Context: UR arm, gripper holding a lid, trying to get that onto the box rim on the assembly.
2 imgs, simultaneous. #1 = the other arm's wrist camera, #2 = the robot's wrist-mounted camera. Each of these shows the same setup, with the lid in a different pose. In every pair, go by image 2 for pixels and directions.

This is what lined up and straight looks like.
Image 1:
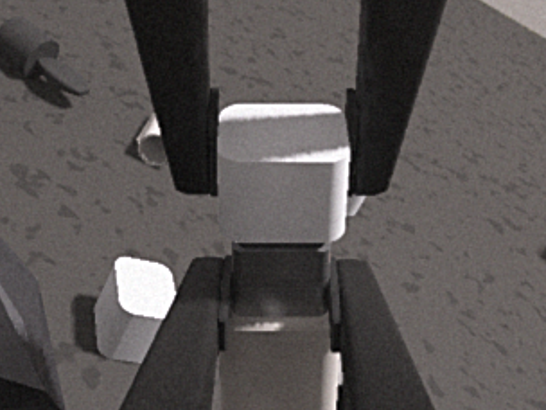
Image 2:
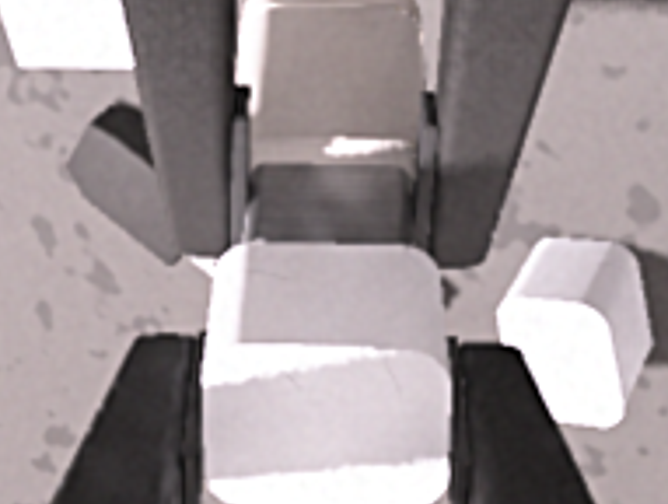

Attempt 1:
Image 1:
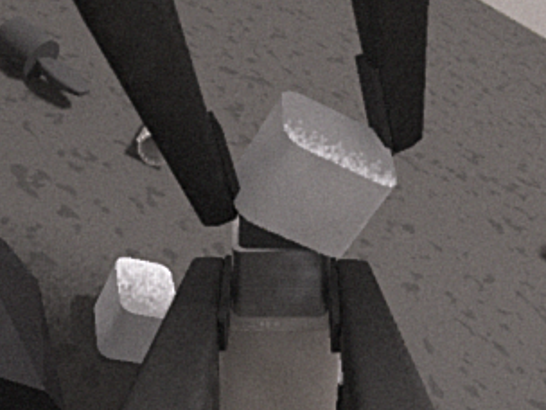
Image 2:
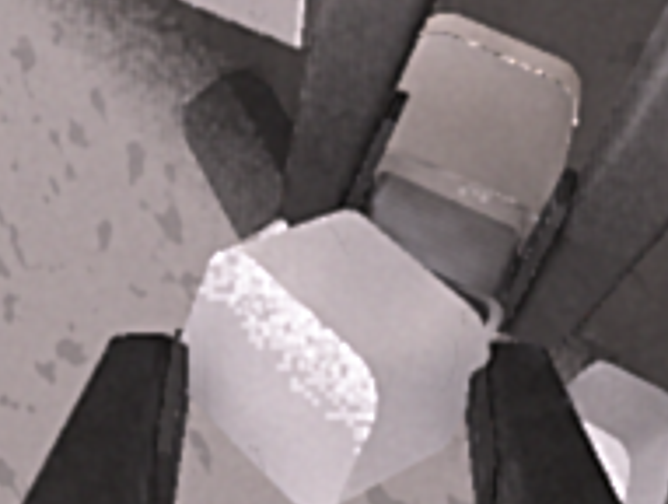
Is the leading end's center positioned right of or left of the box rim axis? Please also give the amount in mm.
left, 1.2 mm

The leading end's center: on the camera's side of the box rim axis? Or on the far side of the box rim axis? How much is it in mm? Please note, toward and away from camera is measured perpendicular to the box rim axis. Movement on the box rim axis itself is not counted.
camera's side, 1.5 mm

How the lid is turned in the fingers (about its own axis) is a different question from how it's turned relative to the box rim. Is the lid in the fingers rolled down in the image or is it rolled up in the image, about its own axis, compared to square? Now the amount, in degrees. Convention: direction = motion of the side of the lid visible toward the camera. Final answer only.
down, 24°

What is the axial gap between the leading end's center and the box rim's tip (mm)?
5.5 mm

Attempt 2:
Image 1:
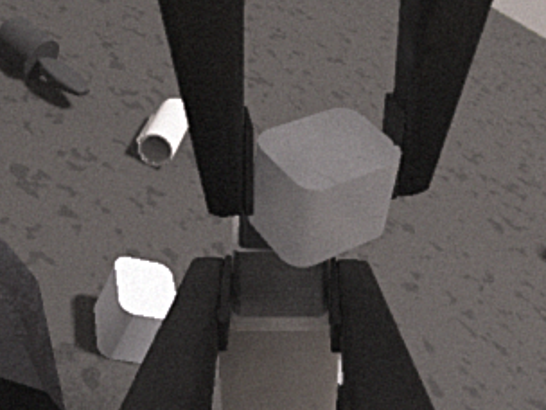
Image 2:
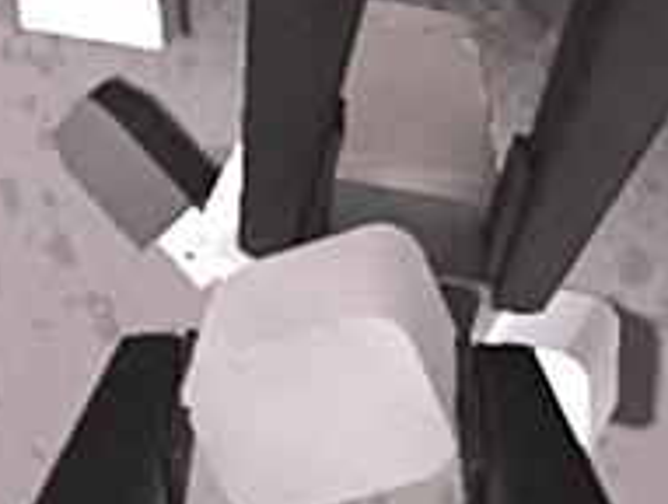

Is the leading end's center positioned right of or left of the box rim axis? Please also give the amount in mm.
left, 6.1 mm

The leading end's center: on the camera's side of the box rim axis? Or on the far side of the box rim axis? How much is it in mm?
camera's side, 1.7 mm

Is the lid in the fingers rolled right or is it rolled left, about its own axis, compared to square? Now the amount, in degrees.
left, 23°

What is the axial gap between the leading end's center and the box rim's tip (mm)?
1.7 mm

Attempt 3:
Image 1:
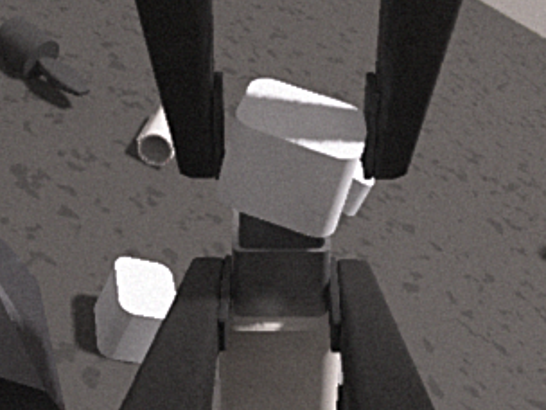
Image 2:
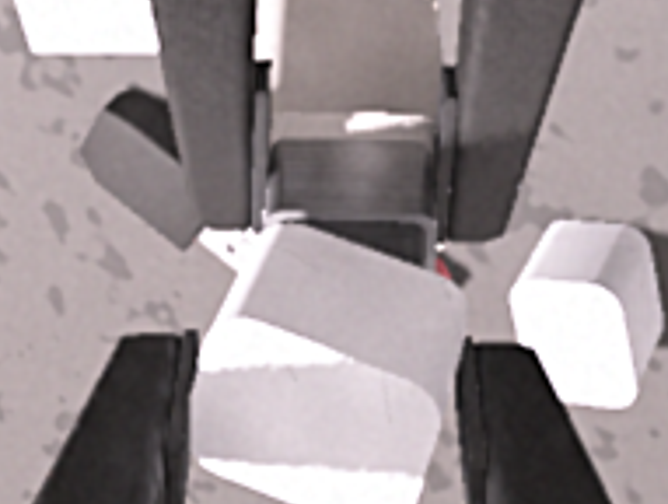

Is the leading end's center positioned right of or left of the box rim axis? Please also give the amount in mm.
right, 0.1 mm

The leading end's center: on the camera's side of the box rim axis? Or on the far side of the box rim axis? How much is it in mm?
far side, 2.0 mm

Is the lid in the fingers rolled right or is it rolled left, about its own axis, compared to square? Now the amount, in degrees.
right, 14°

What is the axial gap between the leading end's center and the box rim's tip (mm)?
5.9 mm

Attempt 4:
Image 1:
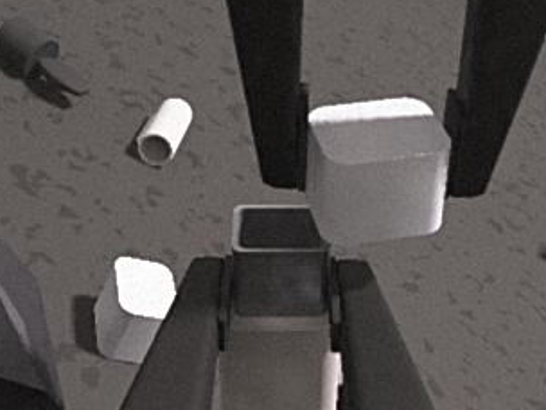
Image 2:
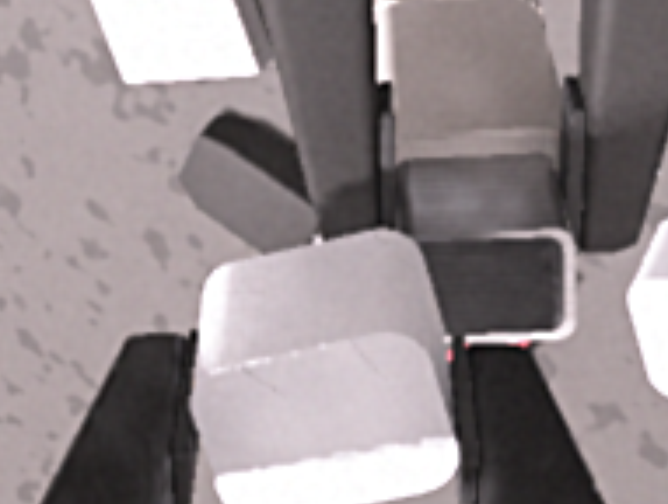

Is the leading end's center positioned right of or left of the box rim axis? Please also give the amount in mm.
left, 16.4 mm

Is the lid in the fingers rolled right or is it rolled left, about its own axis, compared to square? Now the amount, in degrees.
left, 16°

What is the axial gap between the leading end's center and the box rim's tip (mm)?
4.4 mm

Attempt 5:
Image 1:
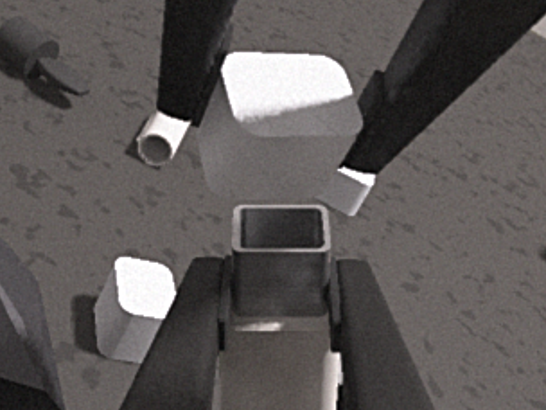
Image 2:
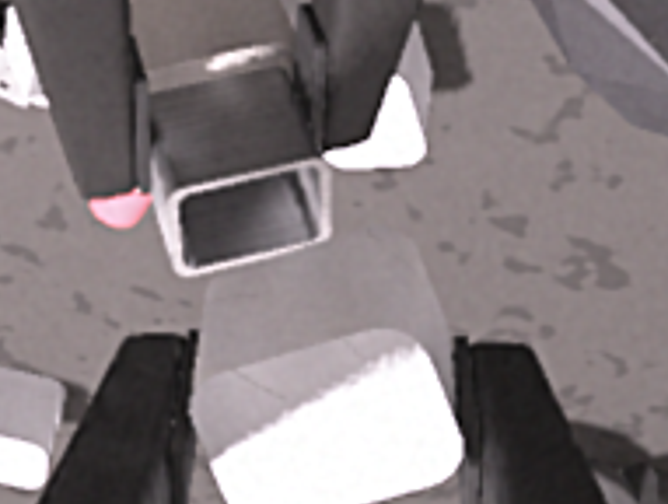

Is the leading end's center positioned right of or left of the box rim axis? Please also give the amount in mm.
right, 3.6 mm

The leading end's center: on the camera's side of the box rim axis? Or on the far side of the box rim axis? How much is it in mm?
far side, 1.1 mm

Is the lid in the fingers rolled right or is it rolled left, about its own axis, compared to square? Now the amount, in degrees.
left, 21°

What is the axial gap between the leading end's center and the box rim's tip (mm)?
15.3 mm
